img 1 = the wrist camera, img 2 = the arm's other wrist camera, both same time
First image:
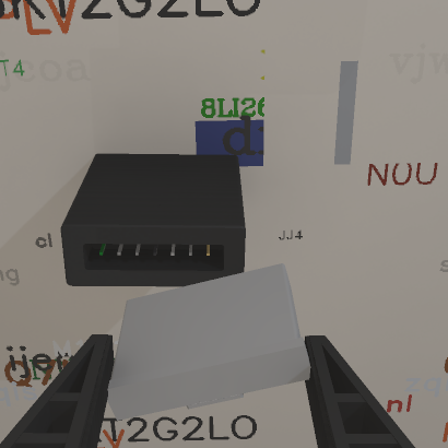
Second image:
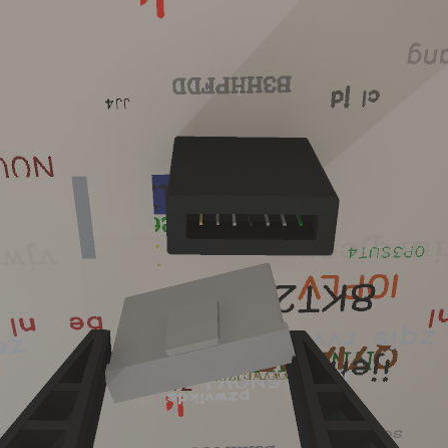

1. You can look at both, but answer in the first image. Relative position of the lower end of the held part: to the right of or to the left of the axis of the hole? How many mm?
12 mm right
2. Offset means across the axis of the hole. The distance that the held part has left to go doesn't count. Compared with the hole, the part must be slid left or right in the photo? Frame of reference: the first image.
Left
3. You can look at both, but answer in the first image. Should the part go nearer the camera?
No
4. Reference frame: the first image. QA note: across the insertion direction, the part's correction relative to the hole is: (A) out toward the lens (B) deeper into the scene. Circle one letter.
B
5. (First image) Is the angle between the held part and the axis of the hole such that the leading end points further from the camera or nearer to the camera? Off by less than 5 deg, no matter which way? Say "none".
none
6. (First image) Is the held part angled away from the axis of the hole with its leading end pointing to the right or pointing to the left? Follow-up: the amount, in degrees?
0 deg
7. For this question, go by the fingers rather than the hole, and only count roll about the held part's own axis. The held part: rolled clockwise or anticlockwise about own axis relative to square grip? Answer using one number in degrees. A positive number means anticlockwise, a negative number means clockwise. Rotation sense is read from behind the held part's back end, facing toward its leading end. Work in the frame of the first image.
16
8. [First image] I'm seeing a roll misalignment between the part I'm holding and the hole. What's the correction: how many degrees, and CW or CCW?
16° CW
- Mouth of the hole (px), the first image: (154, 257)
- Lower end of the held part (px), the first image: (208, 294)
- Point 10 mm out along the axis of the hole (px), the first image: (150, 281)
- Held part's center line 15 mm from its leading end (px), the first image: (207, 345)
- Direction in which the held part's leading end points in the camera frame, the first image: [-0.02, -0.45, 0.89]
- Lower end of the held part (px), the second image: (199, 292)
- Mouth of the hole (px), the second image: (251, 227)
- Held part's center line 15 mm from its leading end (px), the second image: (199, 335)
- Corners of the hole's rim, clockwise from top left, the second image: (185, 213), (318, 214), (316, 240), (185, 239)
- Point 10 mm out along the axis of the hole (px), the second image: (255, 247)
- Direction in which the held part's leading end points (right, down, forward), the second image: [-0.01, -0.38, 0.92]
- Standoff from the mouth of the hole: 22 mm
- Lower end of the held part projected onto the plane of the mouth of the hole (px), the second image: (200, 243)
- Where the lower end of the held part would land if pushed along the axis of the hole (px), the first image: (209, 240)
